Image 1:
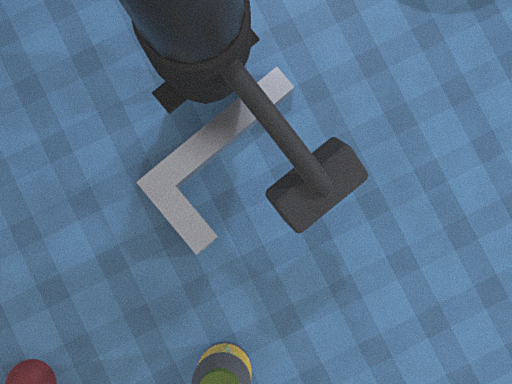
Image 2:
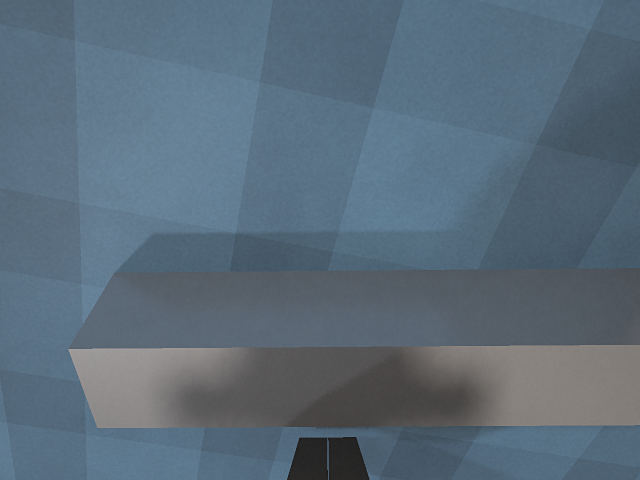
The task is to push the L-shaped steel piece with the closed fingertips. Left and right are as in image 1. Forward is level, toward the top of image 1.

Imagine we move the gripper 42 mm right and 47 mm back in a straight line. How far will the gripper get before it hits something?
About 19 mm
